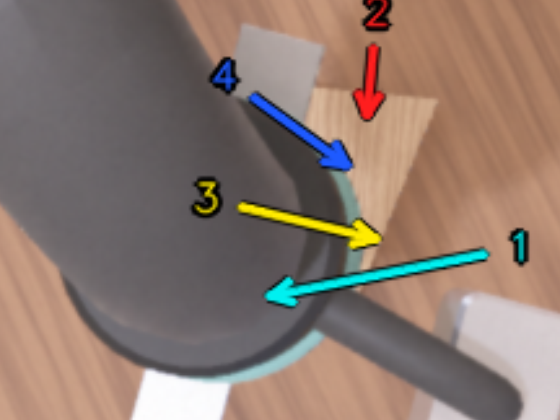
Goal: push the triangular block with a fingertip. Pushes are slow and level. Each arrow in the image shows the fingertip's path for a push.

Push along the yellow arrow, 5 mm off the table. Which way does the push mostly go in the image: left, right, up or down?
right

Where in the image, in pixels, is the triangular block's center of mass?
[360, 171]

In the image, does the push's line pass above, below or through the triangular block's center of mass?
Below it

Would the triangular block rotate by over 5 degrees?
Yes.
